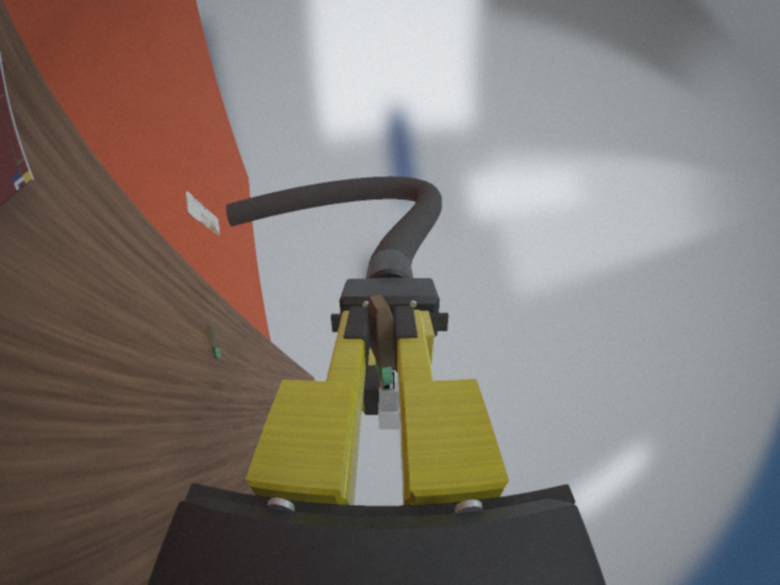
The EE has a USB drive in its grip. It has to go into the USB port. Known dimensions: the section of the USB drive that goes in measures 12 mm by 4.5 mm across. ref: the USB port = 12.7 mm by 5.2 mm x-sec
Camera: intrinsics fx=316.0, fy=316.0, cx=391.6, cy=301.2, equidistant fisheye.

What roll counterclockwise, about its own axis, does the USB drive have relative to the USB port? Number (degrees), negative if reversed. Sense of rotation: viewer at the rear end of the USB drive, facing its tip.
17

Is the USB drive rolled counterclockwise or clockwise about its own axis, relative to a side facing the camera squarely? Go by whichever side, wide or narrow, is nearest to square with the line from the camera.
counterclockwise

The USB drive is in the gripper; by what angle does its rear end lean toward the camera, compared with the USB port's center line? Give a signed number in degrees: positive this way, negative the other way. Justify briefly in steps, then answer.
If it were straight, the USB drive would be seen about 50° from end-on
It's seen about 49° from end-on
Its rear end leans 50 - 49 = 1° toward the camera, so its tip points away from the camera
Final answer: 1

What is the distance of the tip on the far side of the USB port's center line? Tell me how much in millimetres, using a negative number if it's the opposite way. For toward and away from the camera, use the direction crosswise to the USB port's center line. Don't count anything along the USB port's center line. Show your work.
Tip at [383, 376], USB port at [389, 380]
Gap along the axis ≈ 1.5 mm
Pushed straight in, it lands at [383, 379]
Its miss has a component of 1.5 px away from the camera
Scale that way ≈ 1.41 px/mm
Offset = 1.5 / 1.41 = 1.1 mm
Final answer: 1.1

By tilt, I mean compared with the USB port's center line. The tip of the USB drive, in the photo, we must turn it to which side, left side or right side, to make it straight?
left

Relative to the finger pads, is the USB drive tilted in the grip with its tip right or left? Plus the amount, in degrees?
right, 2°

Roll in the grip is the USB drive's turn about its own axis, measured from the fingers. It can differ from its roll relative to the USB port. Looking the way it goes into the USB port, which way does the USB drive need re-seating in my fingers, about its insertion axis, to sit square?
Clockwise
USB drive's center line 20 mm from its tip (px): [381, 341]
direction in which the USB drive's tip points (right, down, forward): [0.03, 0.88, 0.47]
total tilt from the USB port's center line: 2°
